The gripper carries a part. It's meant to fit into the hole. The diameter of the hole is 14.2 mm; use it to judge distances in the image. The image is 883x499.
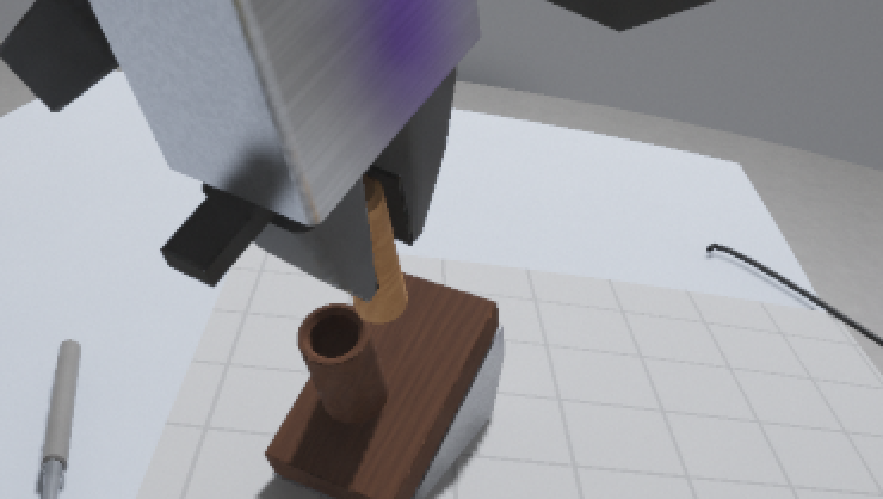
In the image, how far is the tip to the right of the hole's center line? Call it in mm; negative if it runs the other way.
14.8
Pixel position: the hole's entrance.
[333, 333]
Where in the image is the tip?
[382, 304]
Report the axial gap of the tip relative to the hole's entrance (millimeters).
10.8 mm
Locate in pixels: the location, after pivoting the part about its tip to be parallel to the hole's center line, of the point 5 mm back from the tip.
[379, 293]
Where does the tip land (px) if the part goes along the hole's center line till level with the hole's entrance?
[388, 327]
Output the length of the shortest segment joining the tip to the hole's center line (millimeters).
15.2 mm
